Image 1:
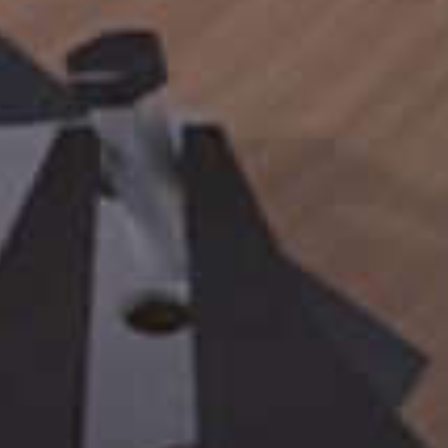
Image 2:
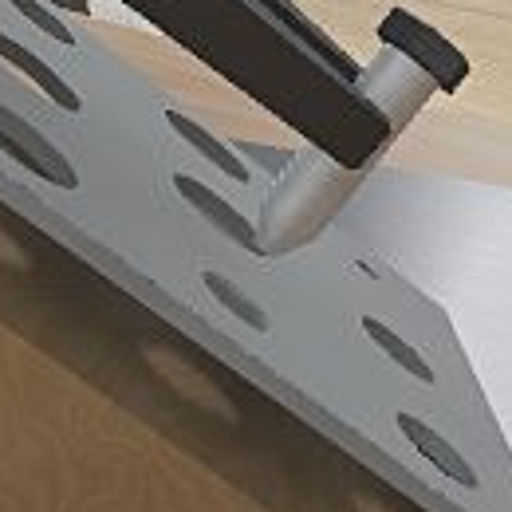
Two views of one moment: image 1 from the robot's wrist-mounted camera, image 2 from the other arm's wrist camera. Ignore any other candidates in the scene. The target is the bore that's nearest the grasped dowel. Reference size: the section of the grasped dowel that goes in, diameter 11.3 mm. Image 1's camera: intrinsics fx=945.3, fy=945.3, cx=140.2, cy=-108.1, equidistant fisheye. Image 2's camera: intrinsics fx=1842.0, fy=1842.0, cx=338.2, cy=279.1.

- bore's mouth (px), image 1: (159, 307)
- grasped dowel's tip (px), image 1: (177, 275)
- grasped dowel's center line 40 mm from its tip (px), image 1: (119, 79)
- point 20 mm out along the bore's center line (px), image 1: (155, 220)
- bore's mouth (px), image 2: (238, 302)
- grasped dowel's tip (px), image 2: (262, 251)
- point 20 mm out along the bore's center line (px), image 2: (315, 213)
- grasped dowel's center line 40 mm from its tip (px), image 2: (416, 59)
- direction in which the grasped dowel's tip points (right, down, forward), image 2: [-0.63, 0.78, 0.01]
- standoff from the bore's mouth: 10.2 mm
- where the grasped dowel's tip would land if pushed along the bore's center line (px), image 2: (223, 296)
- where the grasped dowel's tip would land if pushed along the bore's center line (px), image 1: (179, 317)
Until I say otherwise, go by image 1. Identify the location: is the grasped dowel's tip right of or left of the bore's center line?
right
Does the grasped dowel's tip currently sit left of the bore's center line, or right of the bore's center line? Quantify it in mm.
right, 3.3 mm
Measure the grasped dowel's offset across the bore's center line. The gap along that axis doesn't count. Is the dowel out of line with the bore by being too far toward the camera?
Yes
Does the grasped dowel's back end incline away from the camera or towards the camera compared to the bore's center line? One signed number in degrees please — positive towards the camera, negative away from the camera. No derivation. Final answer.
0
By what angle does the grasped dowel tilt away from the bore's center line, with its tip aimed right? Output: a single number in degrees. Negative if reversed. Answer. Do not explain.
11
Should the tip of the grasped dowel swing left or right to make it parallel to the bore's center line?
left
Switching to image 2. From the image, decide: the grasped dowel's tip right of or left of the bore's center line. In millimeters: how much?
left, 2.5 mm
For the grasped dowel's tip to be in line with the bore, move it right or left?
right
